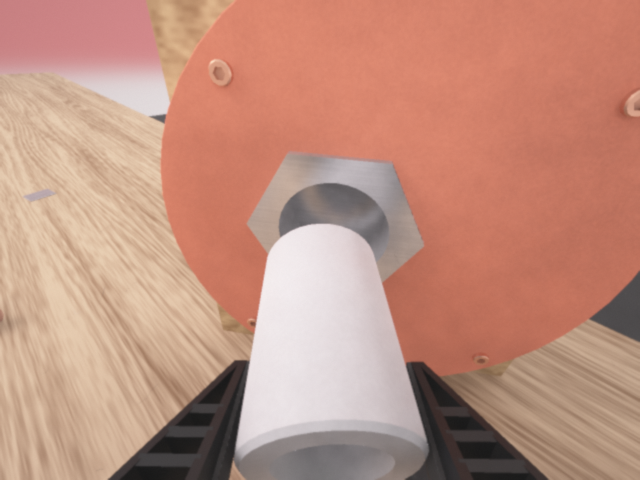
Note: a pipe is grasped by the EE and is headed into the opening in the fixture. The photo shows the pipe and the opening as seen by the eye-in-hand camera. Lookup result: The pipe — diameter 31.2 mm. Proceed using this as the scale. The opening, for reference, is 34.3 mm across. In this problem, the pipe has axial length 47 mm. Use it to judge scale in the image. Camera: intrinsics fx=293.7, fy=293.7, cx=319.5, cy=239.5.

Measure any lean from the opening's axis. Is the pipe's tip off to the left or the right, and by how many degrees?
The left, 11°

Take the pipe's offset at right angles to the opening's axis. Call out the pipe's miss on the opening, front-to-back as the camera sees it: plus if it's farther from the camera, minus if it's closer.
+5.1 mm

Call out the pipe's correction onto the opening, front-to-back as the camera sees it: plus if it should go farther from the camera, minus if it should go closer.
-5.1 mm

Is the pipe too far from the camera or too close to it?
Too far from the camera, by 5.1 mm.

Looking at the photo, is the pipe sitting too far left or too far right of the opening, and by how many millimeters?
Too far left, 1.0 mm

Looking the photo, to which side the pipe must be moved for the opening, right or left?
Right
